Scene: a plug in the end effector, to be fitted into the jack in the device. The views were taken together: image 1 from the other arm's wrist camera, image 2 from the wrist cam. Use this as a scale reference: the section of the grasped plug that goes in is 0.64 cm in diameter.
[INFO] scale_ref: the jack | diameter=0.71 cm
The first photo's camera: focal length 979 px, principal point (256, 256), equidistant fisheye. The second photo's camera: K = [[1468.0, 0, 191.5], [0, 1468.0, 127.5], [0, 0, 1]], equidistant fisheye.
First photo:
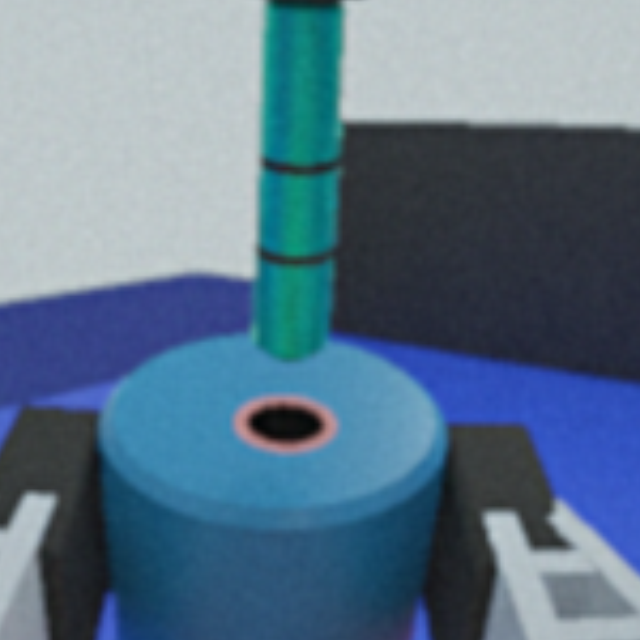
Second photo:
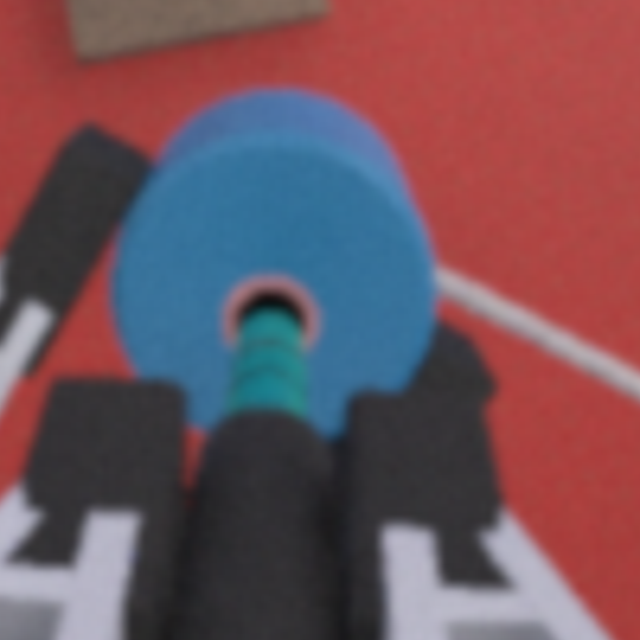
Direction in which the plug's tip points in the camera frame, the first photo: [-0.03, 0.92, 0.39]
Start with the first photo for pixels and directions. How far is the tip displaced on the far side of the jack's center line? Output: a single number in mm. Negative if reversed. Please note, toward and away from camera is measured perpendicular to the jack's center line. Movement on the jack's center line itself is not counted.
0.1
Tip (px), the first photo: (289, 349)
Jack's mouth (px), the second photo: (270, 322)
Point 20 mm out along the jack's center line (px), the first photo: (295, 210)
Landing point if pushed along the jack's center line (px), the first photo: (285, 422)
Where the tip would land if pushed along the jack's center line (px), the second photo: (270, 321)
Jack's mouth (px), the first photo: (285, 423)
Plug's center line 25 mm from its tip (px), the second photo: (264, 444)
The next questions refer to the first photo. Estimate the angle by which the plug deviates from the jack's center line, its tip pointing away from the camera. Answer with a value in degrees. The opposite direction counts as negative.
0.0
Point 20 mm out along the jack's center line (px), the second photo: (266, 390)
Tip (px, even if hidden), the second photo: (269, 344)
